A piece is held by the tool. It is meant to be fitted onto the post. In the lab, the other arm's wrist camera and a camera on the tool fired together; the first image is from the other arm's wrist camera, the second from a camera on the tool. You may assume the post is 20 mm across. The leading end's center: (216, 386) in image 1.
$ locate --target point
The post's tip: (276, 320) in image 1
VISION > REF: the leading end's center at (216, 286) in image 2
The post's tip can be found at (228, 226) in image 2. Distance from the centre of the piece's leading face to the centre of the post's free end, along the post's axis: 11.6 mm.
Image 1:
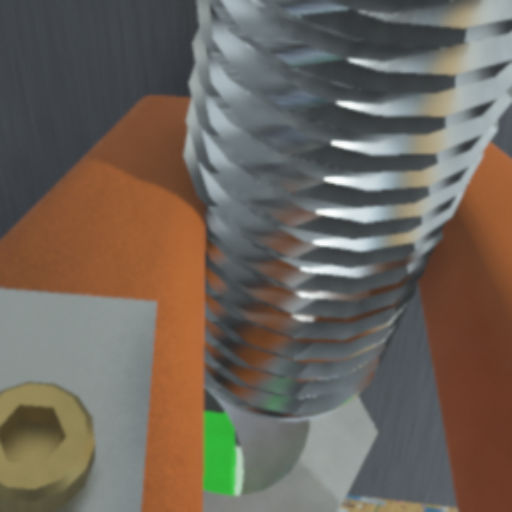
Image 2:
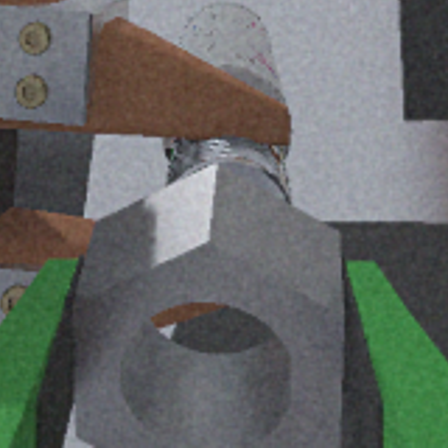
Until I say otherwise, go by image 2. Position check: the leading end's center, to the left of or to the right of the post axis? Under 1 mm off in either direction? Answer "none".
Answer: Left

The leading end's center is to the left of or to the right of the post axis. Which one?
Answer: Left

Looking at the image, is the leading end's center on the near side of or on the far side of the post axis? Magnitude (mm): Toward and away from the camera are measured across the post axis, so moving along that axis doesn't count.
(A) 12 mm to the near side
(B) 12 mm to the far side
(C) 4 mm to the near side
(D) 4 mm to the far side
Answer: D

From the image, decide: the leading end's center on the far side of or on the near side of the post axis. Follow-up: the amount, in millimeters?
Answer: Far side, 4 mm

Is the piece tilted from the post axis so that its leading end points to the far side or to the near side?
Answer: Near side

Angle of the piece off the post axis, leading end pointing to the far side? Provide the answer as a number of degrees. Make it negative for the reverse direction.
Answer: -18

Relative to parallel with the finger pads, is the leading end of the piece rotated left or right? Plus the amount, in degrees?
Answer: Right, 3°

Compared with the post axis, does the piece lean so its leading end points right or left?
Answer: Right

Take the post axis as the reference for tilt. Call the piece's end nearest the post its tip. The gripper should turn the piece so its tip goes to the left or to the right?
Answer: So the tip goes to the left.
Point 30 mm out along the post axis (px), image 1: (241, 446)
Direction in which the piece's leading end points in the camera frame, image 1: [0.34, -0.67, -0.66]
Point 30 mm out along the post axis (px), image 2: (229, 303)
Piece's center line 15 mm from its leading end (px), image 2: (208, 366)
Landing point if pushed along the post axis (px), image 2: (216, 258)
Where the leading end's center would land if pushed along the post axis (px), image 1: (227, 330)
